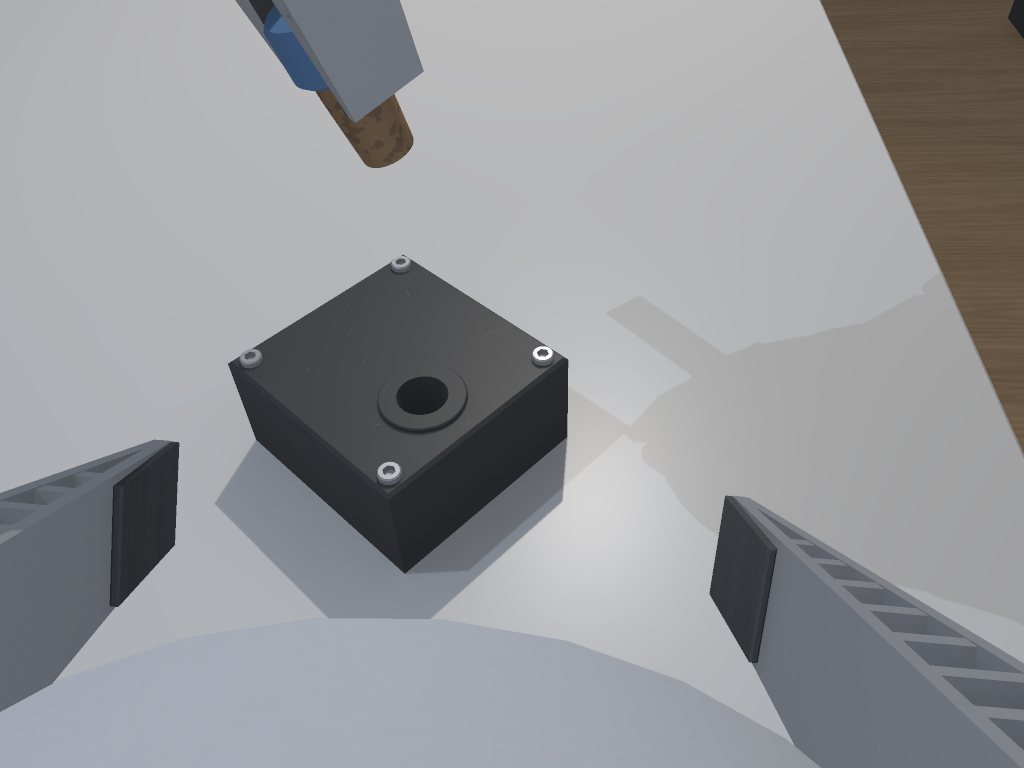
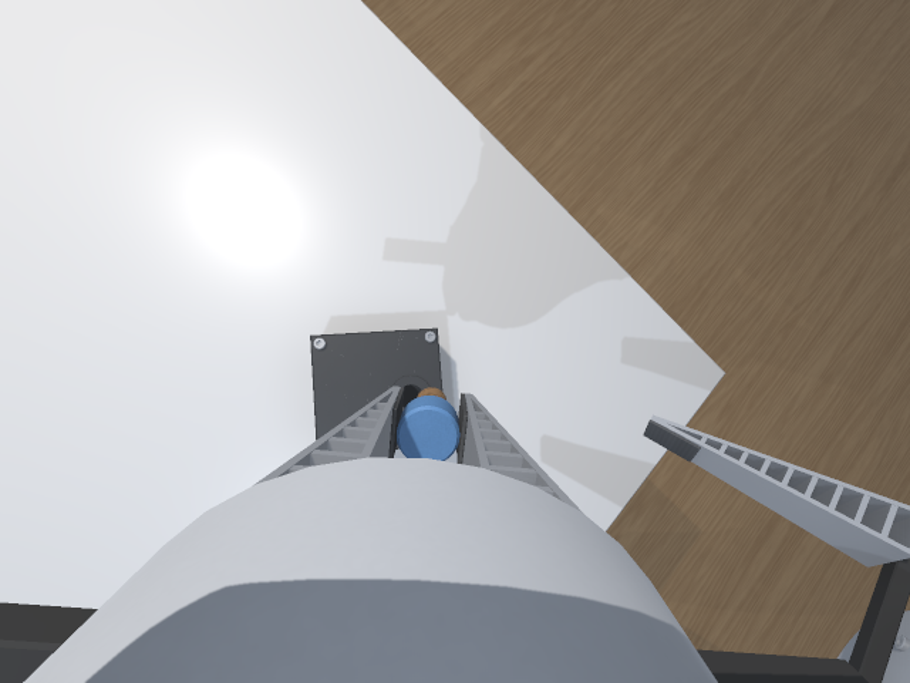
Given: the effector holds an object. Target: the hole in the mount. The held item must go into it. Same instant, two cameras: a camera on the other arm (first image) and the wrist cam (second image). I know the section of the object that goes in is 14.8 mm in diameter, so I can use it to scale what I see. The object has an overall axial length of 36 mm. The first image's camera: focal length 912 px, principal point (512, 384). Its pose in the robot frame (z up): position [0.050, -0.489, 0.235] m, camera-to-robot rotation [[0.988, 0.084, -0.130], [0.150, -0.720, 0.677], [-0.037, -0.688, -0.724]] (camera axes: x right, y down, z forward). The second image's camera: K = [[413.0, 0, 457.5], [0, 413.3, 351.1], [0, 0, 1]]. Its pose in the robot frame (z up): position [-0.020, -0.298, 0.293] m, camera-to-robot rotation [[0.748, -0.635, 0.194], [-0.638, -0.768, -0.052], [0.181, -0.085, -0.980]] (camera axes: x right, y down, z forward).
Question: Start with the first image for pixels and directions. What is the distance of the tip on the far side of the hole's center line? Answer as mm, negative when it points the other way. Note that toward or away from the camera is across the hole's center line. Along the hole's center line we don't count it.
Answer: -2.4
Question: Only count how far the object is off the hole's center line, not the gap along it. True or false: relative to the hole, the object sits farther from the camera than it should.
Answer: False
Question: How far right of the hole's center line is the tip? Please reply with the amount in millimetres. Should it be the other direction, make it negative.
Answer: 1.1
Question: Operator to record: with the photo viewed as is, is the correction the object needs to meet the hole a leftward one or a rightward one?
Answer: Leftward
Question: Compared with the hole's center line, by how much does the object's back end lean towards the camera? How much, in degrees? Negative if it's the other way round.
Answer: 1
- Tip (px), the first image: (388, 149)
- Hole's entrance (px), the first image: (422, 395)
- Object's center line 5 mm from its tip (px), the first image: (378, 131)
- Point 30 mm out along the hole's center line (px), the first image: (410, 319)
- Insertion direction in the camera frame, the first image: [0.04, 0.69, 0.72]
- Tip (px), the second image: (431, 402)
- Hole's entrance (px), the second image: (411, 397)
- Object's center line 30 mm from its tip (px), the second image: (428, 429)
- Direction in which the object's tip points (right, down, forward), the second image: [-0.03, -0.19, 0.98]
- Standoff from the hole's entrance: 83.9 mm
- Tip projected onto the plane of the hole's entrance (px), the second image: (415, 397)
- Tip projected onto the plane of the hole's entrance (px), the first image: (427, 400)
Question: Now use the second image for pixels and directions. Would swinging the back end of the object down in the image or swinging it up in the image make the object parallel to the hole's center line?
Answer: Up
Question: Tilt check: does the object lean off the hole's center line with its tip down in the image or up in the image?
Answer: Up
